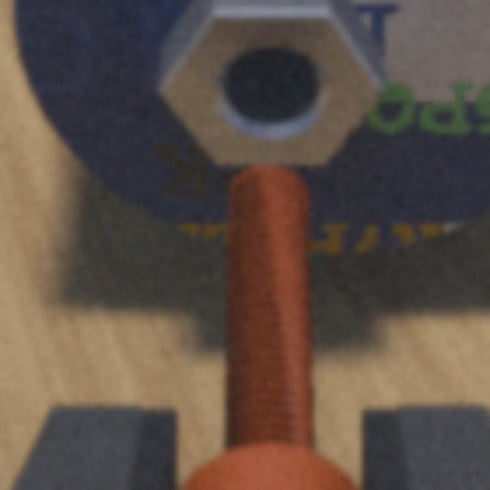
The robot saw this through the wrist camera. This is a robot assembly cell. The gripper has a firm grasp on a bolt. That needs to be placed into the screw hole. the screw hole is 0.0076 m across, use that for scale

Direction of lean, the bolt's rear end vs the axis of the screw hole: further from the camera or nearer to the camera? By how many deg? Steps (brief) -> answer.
Tip at (268, 194)
20 mm back along its center line: (269, 395)
If it were straight, that would be at (268, 394)
The difference has a component of 1.3 px further from the camera
At about 10.74 px/mm, that's 1.3 / 10.74 = 0.1 mm
Its rear end leans asin(0.1 / 20) = 0° that way
Answer: 0°

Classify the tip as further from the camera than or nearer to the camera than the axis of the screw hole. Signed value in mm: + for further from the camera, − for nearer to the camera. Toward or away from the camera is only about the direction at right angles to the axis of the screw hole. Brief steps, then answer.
Tip at (268, 194), screw hole at (271, 92)
Gap along the axis ≈ 8.5 mm
Pushed straight in, it lands at (268, 122)
Its miss has a component of 30.6 px further from the camera
Scale that way ≈ 10.2 px/mm
Offset = 30.6 / 10.2 = 3.0 mm
Answer: +3.0
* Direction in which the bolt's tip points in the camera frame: [0.00, -0.58, 0.81]
